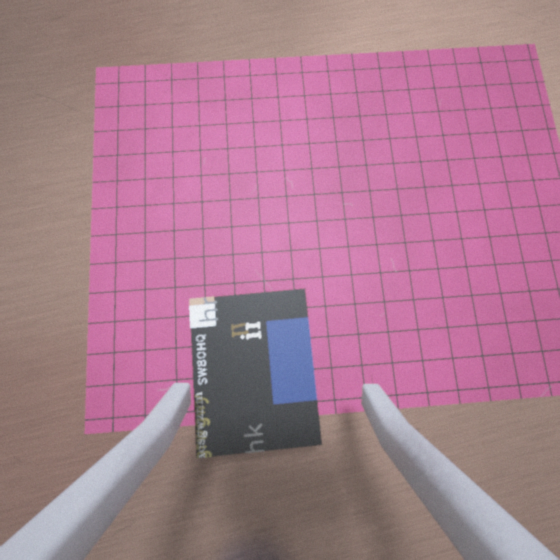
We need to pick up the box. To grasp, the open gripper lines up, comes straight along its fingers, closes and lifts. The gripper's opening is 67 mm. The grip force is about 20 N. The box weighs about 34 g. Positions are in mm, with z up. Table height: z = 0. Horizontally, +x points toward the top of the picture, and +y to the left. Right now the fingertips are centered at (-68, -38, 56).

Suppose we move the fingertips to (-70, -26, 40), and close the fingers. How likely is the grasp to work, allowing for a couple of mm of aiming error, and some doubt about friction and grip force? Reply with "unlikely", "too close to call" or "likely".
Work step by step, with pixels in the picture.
Open fingertips: (175, 392) and (325, 393)
Their height above the table: 40 mm
Way in: clear.
Between the pads: nothing. They close 6 mm short of it.
Answer: unlikely
